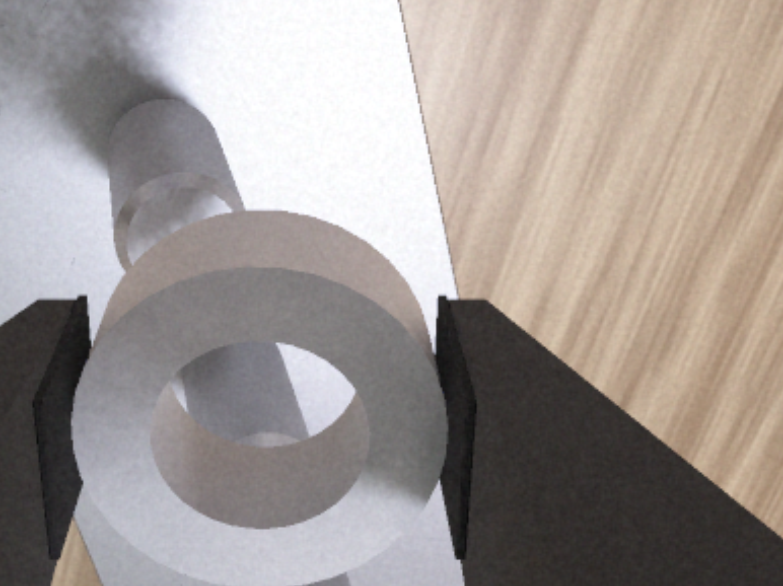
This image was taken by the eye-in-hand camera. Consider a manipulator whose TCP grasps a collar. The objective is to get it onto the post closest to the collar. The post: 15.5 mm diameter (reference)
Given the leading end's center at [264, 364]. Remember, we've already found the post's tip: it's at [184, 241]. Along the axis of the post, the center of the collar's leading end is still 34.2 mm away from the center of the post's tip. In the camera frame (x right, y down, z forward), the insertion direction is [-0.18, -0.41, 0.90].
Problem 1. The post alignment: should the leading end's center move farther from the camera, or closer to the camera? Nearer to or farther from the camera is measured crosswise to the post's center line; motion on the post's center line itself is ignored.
farther
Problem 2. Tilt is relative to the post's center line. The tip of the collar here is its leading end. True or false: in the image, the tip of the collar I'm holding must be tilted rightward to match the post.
False
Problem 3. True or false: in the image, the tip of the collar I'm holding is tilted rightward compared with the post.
True
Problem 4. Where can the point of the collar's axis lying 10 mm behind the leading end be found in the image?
[260, 427]
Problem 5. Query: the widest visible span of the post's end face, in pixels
115
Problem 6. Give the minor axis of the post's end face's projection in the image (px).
104
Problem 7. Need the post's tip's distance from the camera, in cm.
12.5 cm
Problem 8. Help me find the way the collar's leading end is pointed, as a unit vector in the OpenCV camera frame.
[0.00, -0.40, 0.92]
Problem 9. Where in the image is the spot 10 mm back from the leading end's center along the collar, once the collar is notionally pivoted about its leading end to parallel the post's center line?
[284, 428]
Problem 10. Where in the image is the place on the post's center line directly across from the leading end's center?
[219, 398]
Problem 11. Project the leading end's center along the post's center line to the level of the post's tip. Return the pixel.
[217, 214]
